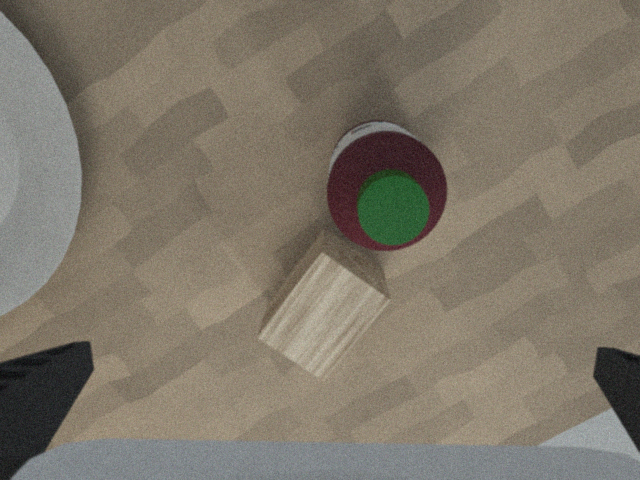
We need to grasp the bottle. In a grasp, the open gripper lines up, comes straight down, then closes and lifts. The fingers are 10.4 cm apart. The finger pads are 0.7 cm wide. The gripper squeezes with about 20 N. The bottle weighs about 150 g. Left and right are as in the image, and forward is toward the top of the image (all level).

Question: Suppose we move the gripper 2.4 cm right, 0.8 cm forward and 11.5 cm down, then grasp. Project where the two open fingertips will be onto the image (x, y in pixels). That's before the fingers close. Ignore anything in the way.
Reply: [271, 201] and [531, 202]

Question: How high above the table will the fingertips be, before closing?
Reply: 10.5 cm

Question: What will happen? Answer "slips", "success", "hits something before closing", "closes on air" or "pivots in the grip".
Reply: success
